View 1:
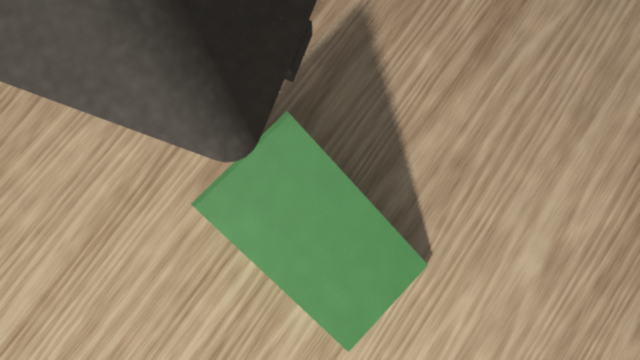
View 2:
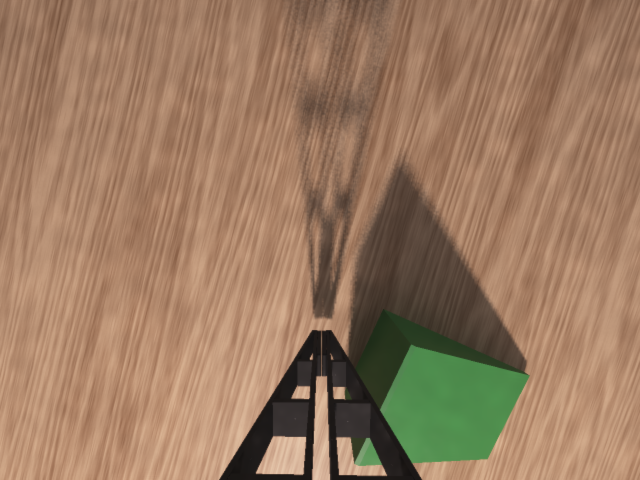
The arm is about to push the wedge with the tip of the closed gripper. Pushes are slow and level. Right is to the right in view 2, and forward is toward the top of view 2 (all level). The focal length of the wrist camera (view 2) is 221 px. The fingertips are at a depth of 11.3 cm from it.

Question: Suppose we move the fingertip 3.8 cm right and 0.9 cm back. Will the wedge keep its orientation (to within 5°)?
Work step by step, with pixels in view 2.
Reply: The push goes from [321, 339] to [396, 356].
In view 2, it goes mostly right.
The center of mass is at [424, 390]. Projected to the push's height, it's at [419, 381].
The push's line passes above the center of mass.
Pushing right, above the center of mass, turns it clockwise.
Answer: No.
